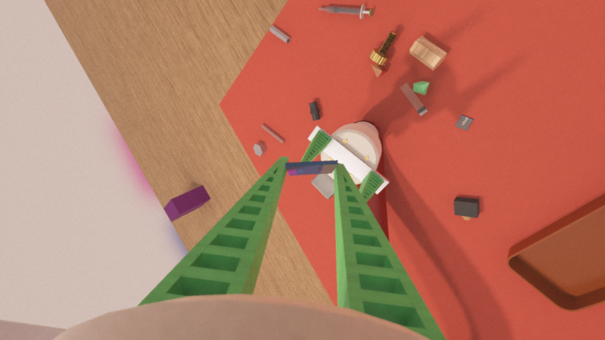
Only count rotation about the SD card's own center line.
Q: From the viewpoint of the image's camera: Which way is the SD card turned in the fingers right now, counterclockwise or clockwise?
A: Counterclockwise
